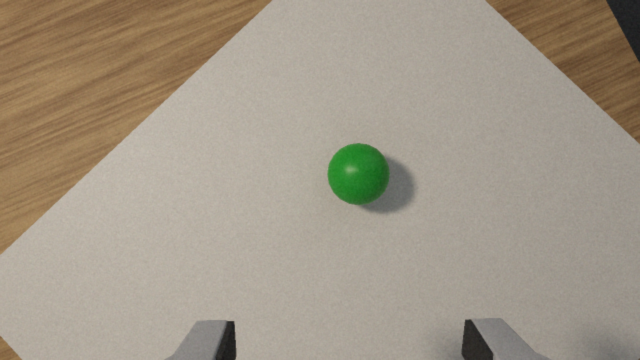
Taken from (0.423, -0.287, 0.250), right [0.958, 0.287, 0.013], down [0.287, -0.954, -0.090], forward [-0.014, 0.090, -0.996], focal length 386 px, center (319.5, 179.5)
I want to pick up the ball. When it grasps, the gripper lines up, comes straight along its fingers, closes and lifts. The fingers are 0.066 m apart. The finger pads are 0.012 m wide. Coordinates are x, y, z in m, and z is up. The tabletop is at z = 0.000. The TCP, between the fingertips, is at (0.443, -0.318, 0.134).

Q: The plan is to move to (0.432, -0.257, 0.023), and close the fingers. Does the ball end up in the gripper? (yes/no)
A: yes
